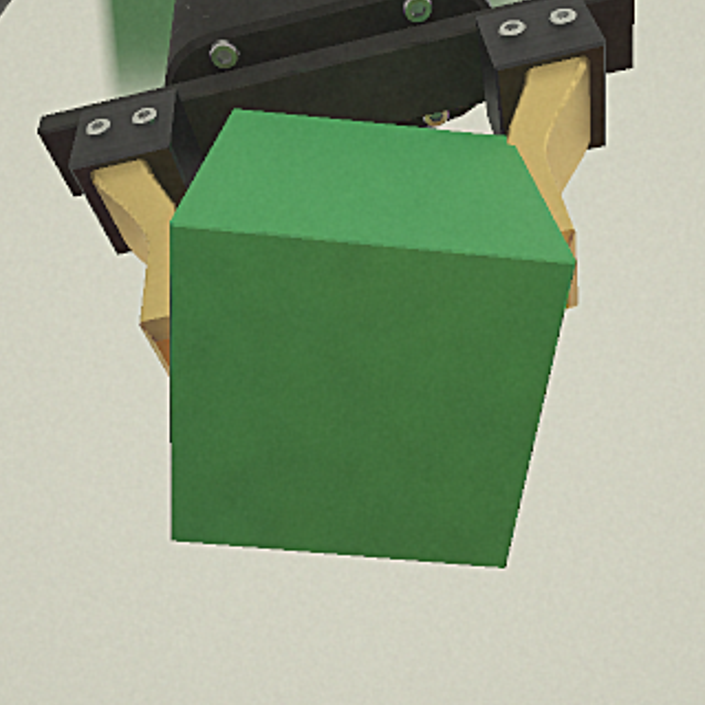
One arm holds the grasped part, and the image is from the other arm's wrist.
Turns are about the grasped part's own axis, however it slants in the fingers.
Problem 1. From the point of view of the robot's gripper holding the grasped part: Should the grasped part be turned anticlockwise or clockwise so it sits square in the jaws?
clockwise
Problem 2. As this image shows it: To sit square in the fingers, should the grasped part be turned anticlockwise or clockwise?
anticlockwise
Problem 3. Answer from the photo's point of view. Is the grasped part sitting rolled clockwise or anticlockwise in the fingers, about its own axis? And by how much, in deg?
clockwise, 18°
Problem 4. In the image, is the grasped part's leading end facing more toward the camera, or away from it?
toward
